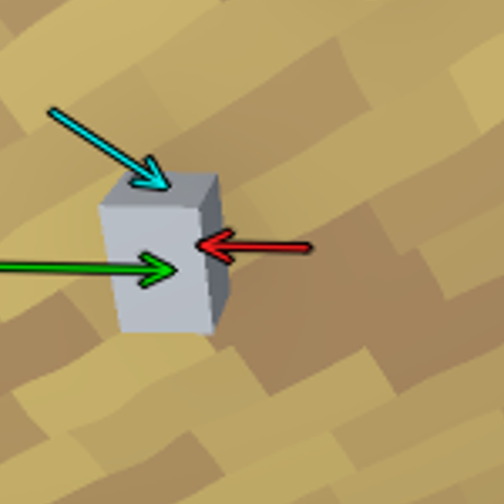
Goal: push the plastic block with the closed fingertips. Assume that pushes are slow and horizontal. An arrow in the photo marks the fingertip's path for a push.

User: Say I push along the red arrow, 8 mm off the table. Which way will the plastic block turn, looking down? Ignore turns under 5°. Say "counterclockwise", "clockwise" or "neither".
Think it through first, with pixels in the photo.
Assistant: The push goes from (307, 247) to (202, 245).
In the photo, it goes mostly left.
The center of mass is at (169, 252). Projected to the push's height, it's at (173, 245).
The push's line passes through the center of mass.
Pushing left, through the center of mass, slides it with almost no turn.
Answer: neither
